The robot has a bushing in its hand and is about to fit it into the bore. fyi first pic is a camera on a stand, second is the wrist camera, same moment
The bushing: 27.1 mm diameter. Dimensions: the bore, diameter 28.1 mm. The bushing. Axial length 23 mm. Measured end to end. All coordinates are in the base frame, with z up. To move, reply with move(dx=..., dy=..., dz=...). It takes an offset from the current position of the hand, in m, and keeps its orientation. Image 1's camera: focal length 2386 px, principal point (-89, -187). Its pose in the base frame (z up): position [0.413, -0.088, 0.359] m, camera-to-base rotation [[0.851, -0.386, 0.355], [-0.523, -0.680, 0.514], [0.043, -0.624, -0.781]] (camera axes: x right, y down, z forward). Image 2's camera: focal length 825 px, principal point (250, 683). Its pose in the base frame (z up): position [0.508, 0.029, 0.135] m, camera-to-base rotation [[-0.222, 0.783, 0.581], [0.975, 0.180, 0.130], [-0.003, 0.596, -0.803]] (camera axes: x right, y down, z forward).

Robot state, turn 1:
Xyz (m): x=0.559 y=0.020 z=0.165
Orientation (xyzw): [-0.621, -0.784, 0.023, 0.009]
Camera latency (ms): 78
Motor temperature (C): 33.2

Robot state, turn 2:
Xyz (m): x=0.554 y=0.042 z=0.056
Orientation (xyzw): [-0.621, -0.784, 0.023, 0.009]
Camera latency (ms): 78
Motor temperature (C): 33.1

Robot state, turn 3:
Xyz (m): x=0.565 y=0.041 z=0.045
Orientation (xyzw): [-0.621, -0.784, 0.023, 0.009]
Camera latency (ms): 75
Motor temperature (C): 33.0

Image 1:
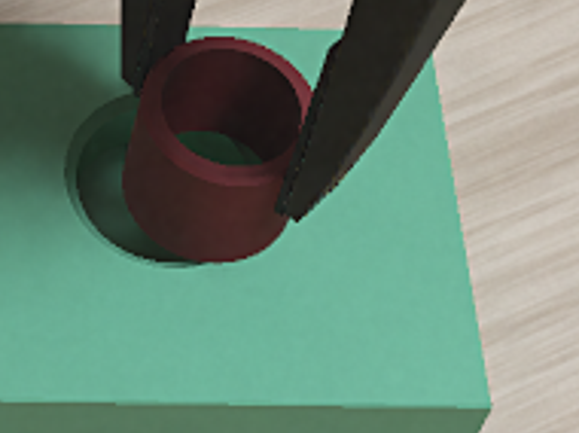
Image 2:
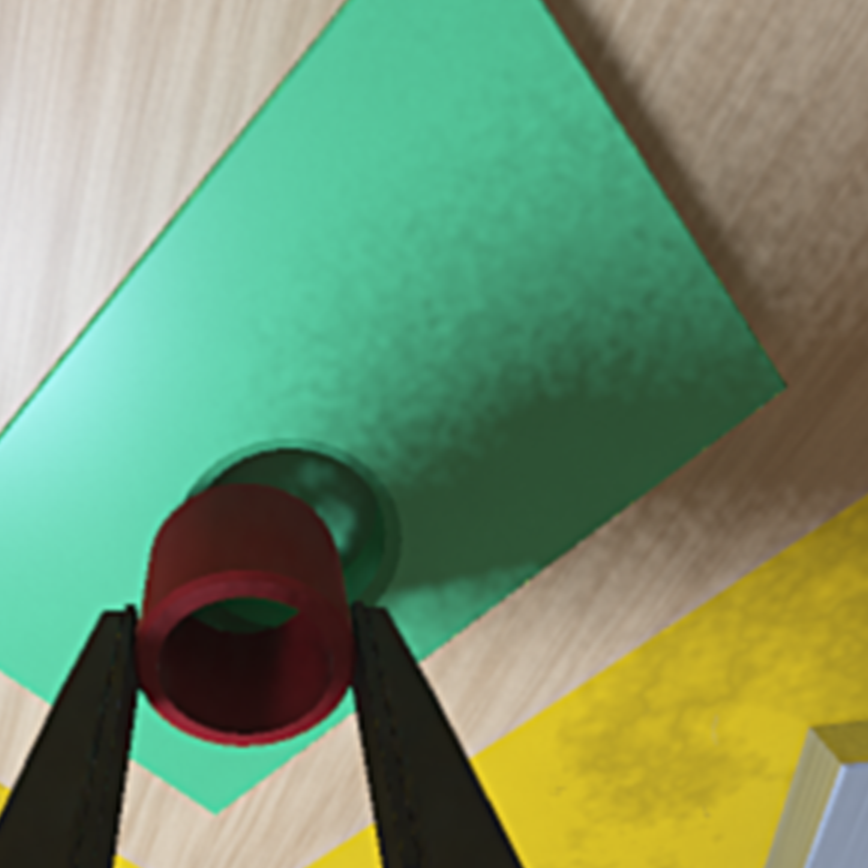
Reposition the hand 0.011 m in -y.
move(dx=0.000, dy=-0.011, dz=0.000)

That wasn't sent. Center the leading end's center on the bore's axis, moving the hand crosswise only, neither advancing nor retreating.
move(dx=-0.004, dy=0.005, dz=0.000)
